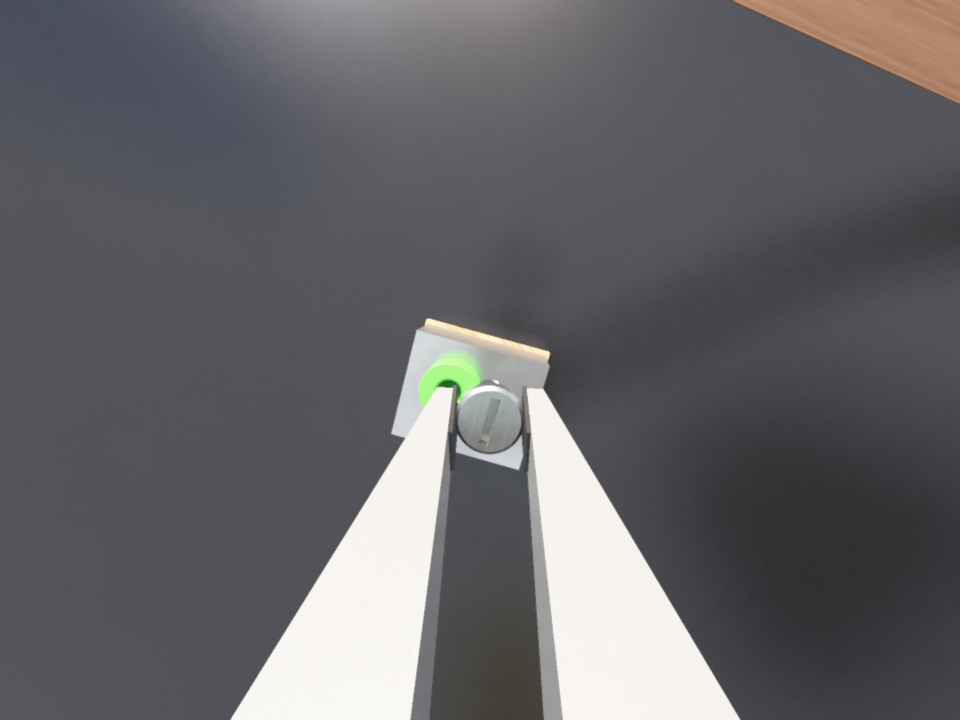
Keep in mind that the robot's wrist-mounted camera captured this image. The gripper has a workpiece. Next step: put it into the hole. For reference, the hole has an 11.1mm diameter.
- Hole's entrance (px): [448, 392]
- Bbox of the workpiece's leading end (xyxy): [476, 379, 503, 406]
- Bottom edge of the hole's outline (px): [448, 405]
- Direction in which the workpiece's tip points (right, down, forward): [0.02, -0.13, 0.99]
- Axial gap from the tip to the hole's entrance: 39 mm
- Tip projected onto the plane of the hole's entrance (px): [494, 371]
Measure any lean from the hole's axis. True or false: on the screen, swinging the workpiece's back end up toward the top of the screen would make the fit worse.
True
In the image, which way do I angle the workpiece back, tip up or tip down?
Tip up
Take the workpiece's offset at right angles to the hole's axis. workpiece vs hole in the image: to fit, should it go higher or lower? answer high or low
low
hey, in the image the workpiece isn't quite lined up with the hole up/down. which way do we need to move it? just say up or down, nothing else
down
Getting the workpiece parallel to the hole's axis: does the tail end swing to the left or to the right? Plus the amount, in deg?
Left, 3 degrees
